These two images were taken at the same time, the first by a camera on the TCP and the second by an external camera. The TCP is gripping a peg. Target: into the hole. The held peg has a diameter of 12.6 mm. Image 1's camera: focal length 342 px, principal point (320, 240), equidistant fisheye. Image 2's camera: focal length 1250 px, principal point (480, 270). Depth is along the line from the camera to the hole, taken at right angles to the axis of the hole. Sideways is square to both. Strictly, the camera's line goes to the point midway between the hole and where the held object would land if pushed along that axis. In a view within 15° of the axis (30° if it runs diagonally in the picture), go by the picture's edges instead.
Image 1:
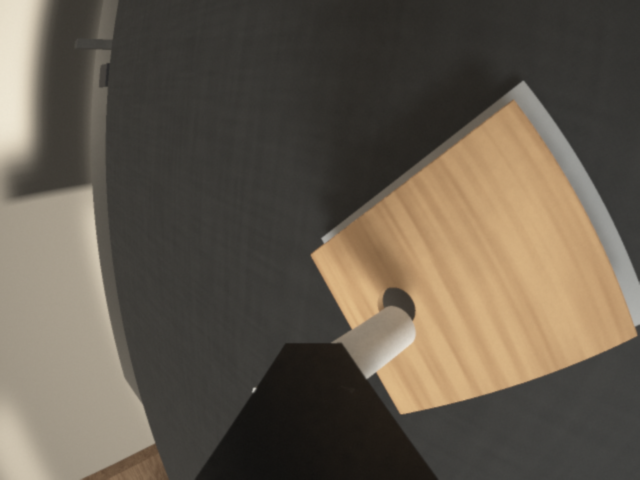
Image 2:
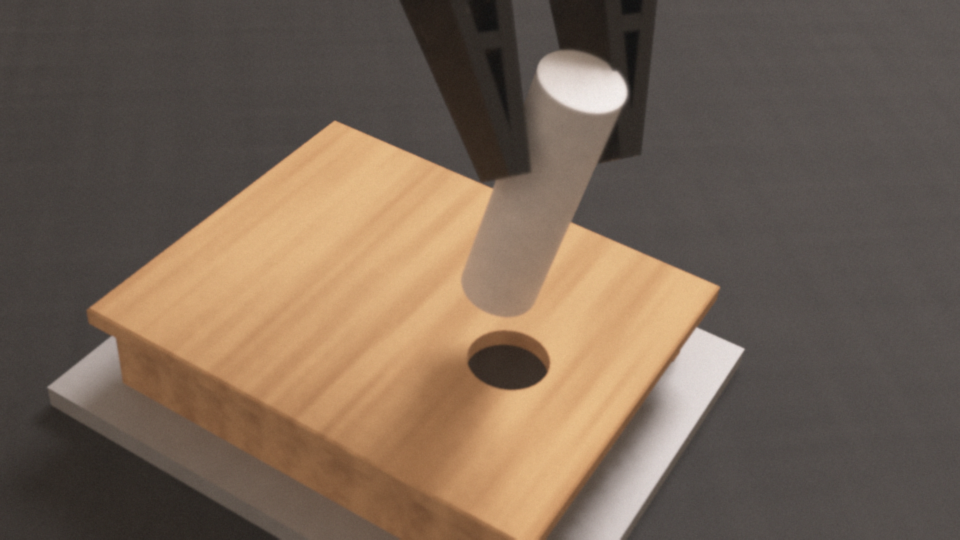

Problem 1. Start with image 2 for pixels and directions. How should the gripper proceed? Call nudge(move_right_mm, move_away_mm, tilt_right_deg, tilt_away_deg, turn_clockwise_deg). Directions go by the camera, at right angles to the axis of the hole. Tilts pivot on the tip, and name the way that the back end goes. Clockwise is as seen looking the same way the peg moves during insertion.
nudge(2.9, -5.3, -11, 6, 0)
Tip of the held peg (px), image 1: (397, 326)
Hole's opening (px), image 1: (396, 307)
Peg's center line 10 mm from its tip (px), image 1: (374, 343)
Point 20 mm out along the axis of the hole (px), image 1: (361, 334)
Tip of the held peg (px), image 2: (499, 286)
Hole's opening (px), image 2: (508, 359)
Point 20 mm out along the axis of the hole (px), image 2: (520, 266)
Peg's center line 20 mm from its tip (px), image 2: (534, 200)
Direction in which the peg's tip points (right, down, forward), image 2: [-0.25, 0.65, 0.72]
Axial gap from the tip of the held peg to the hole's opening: 10.7 mm
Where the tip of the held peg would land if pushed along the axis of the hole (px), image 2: (493, 334)
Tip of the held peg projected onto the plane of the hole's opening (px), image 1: (413, 311)

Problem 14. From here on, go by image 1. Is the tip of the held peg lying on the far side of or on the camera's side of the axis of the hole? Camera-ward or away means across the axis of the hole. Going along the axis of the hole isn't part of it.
Camera's side

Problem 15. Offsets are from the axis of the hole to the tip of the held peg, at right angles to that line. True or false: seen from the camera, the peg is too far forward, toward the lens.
True
